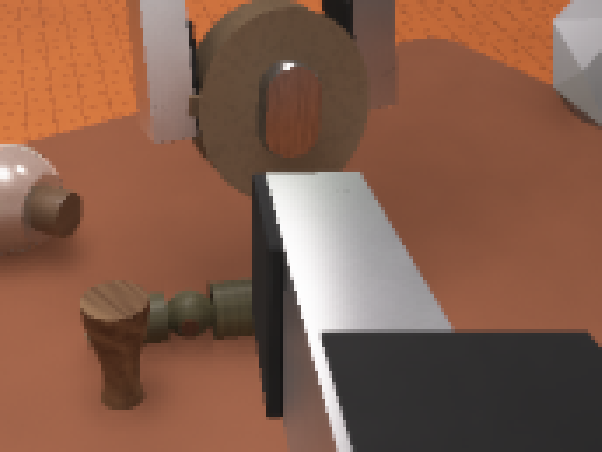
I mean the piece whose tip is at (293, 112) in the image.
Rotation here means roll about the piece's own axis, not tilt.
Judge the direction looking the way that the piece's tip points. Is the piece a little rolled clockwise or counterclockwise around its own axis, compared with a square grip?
counterclockwise
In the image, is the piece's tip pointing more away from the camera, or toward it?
toward
